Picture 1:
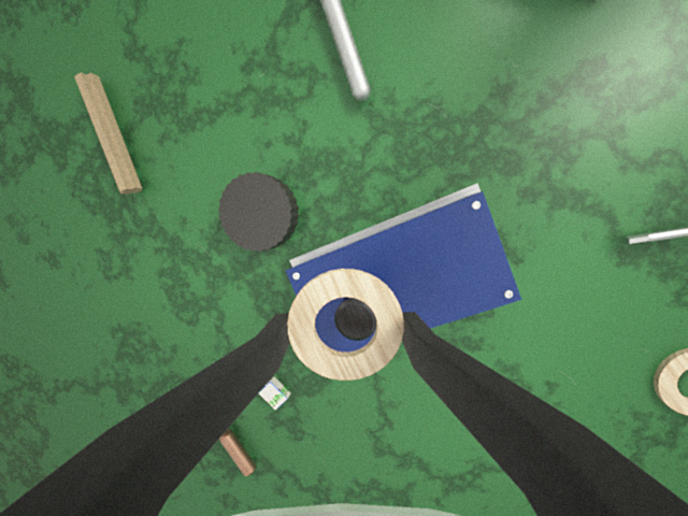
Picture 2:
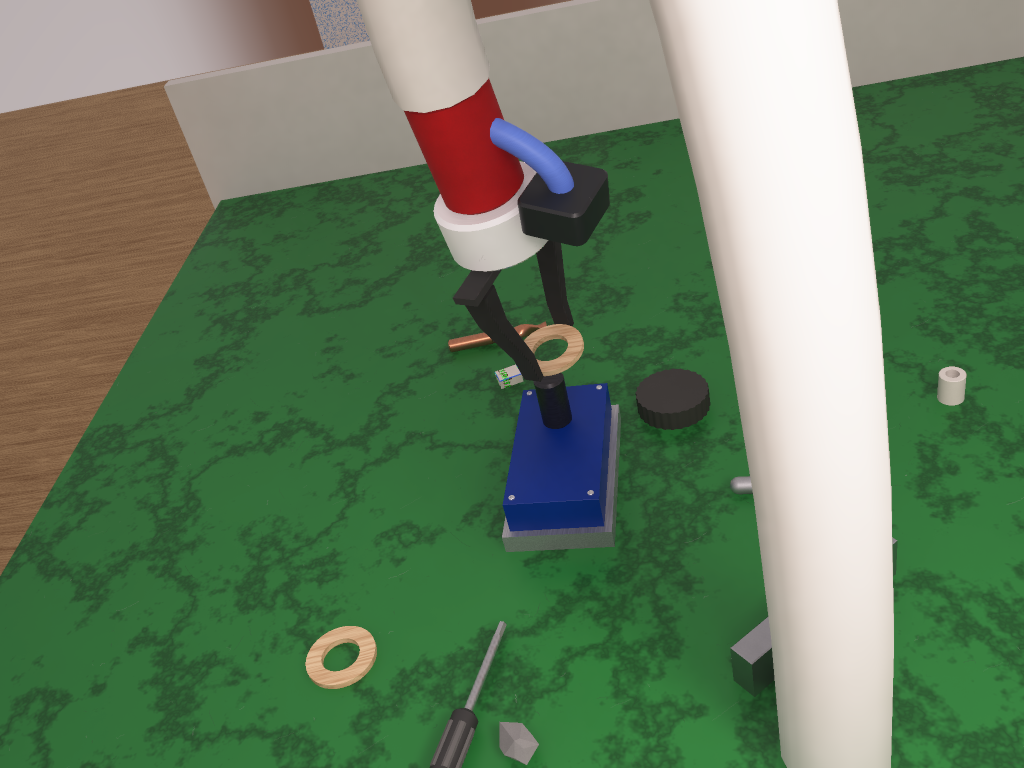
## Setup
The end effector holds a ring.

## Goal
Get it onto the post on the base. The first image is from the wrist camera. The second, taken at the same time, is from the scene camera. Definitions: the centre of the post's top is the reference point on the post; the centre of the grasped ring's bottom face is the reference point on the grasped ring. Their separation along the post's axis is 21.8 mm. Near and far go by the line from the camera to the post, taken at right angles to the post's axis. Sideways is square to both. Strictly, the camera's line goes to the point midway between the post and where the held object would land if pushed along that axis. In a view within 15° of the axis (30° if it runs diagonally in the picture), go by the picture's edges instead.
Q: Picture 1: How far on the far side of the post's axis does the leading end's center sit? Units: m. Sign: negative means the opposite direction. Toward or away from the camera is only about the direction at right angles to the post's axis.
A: -0.006
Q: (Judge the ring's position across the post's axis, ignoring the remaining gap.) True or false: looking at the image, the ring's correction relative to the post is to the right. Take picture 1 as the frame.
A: True
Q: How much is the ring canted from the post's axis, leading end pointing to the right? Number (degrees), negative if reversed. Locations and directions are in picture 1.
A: -10
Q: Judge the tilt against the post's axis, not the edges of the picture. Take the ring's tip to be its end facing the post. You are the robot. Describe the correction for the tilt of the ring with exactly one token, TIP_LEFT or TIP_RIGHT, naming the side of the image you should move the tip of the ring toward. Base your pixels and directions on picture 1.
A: TIP_RIGHT
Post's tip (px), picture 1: (355, 321)
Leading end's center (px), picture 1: (345, 323)
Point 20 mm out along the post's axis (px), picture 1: (347, 338)
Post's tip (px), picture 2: (548, 376)
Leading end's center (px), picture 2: (551, 352)
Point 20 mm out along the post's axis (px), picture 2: (542, 353)
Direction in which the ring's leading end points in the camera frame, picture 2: [0.31, 0.67, 0.67]
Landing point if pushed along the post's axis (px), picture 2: (557, 378)
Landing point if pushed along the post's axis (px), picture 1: (354, 307)
